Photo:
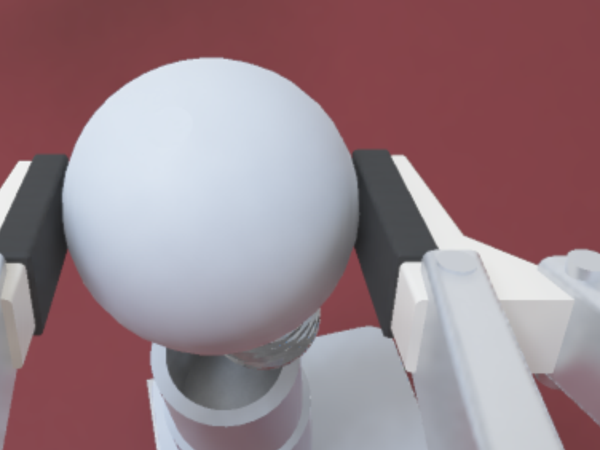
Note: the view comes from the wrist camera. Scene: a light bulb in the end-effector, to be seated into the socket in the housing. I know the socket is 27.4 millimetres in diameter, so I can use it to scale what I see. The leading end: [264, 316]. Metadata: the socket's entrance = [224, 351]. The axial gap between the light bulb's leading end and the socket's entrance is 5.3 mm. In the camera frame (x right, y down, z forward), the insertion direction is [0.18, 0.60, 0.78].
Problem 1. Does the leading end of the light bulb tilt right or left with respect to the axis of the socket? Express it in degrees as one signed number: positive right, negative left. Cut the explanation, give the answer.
7

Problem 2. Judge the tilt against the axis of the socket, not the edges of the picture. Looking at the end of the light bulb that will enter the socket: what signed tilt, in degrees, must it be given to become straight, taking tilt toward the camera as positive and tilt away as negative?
7°

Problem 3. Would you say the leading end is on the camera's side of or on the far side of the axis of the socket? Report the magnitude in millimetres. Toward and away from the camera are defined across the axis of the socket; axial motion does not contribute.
far side, 4.5 mm

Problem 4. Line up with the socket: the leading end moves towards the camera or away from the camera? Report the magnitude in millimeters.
towards, 4.5 mm

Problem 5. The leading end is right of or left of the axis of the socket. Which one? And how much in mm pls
right, 10.6 mm

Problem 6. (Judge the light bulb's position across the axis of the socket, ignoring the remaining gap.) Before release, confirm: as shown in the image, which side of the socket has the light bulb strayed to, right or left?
Right

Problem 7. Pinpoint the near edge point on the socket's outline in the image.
[233, 409]

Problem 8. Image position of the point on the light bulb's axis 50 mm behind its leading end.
[215, 220]

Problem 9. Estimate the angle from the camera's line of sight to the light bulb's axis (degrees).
21°

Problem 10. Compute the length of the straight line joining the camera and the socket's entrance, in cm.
16.9 cm

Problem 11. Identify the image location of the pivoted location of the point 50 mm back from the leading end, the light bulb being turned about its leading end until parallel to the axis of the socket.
[246, 182]

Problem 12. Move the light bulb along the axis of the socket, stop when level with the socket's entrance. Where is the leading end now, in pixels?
[266, 326]
